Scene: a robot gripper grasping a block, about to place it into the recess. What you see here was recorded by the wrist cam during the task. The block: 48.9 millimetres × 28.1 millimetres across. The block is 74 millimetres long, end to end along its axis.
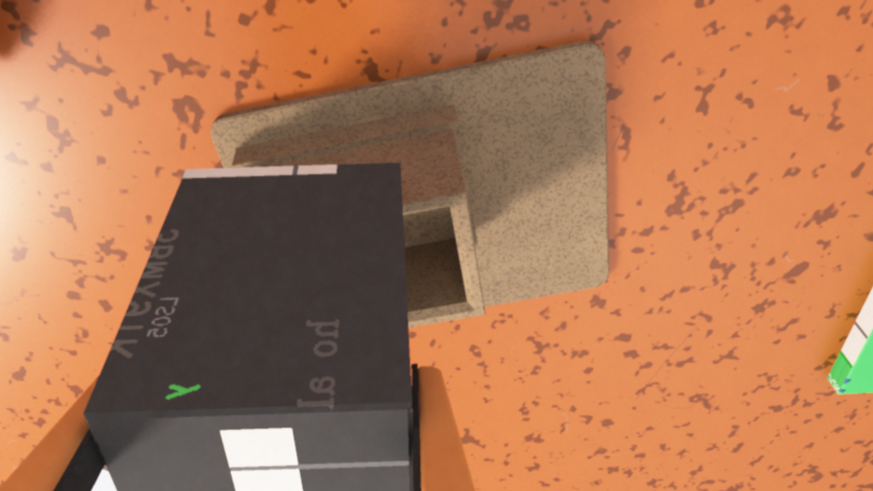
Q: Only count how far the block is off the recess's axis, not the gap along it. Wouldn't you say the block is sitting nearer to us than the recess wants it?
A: Yes
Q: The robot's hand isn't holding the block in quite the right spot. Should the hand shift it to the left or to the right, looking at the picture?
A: It should shift it to the right.
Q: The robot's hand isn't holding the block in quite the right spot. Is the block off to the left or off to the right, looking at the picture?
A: It's off to the left.
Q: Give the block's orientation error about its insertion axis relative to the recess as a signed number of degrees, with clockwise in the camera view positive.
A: 10°
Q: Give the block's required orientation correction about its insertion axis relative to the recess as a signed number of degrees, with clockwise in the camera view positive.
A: -10°
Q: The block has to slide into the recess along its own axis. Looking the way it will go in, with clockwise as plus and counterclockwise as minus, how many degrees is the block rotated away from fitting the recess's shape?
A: +10°
